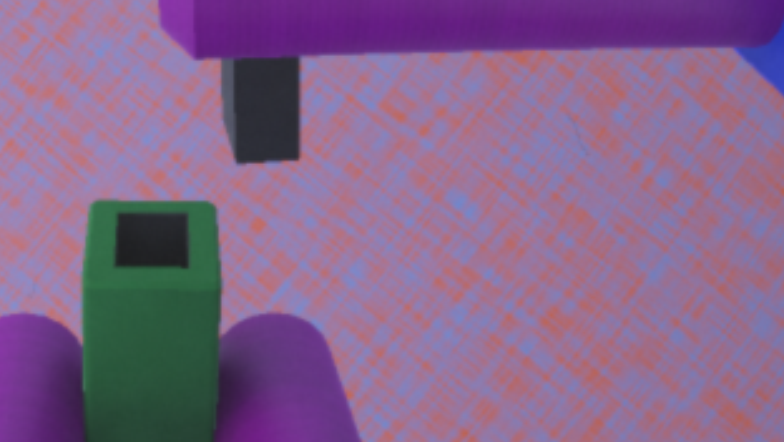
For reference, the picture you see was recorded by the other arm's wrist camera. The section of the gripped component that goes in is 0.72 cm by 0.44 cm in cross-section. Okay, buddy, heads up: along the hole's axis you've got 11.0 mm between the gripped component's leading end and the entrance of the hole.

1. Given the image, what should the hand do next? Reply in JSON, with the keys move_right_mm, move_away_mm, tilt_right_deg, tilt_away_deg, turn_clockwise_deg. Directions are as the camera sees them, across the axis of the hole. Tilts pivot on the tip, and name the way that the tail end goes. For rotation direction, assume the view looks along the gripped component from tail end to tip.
{"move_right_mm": -7.6, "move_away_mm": 5.2, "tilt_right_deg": 3, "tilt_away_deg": -1, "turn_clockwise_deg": 5}
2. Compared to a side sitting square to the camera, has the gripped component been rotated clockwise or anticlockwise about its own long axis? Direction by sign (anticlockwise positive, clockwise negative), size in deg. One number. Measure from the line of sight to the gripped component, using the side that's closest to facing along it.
8
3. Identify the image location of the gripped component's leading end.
[260, 141]
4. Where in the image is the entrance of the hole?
[152, 238]
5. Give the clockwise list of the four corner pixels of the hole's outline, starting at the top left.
[118, 212], [186, 213], [188, 267], [115, 266]
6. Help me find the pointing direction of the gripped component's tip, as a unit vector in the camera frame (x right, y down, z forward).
[0.06, 0.90, 0.44]
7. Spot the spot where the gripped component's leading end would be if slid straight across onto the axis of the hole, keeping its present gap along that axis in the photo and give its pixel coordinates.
[153, 107]
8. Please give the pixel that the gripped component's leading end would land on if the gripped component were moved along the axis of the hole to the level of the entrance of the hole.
[252, 277]
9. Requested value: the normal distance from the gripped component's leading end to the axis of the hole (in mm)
9.2
